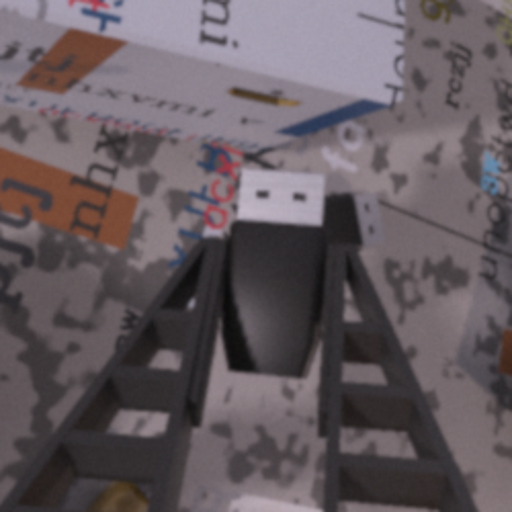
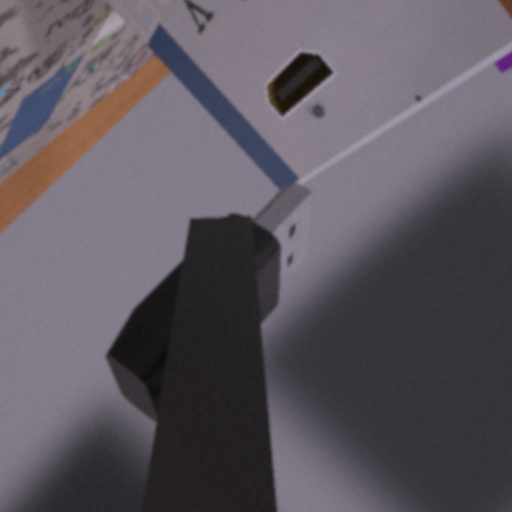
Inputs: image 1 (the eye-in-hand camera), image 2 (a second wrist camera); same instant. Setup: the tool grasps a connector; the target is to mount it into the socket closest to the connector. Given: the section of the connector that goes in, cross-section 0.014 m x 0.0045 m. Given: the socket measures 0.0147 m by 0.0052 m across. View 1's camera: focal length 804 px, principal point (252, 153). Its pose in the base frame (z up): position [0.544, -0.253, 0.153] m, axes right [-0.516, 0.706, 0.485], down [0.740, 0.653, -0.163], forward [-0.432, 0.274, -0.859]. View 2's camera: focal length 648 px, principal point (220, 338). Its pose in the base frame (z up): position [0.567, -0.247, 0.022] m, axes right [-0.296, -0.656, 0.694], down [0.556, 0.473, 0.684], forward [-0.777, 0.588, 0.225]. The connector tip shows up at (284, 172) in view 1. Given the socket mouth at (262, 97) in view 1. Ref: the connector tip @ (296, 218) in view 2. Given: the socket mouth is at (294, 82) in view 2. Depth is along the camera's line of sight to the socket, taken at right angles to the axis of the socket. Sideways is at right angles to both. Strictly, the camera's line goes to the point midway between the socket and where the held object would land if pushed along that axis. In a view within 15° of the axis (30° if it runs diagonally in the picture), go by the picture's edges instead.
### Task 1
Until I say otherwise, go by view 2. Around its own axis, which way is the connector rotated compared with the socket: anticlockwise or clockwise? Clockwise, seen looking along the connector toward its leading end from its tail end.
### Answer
anticlockwise

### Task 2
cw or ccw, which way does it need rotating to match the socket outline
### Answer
cw
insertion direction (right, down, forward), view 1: [0.07, -0.97, 0.22]

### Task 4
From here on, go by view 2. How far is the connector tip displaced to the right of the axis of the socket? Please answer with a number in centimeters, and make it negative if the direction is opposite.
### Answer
+1.29

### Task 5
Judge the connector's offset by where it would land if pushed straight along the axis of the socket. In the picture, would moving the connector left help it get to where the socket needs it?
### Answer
Yes
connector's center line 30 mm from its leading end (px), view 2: (151, 371)
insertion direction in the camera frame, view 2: [0.60, -0.72, 0.35]

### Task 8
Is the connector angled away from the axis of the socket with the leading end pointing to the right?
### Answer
yes
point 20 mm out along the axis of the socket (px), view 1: (255, 201)
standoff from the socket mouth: 1.67 cm
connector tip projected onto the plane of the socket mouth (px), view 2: (359, 143)

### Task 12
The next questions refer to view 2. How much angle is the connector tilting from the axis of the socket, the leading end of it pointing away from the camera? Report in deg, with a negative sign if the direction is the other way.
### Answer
0
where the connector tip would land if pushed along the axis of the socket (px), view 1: (289, 79)
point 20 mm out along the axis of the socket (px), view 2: (212, 169)
